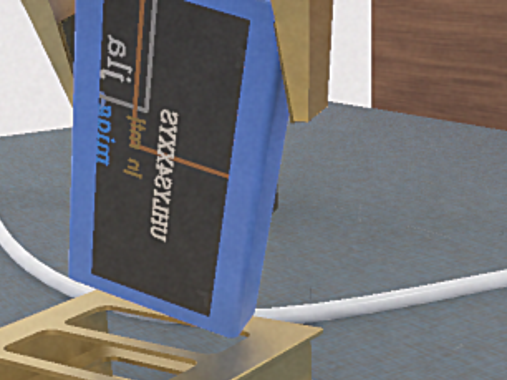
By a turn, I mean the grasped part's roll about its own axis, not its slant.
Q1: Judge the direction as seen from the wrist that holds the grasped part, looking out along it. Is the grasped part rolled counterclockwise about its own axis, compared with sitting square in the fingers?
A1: yes
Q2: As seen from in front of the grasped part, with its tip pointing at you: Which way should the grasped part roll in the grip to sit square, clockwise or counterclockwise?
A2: counterclockwise
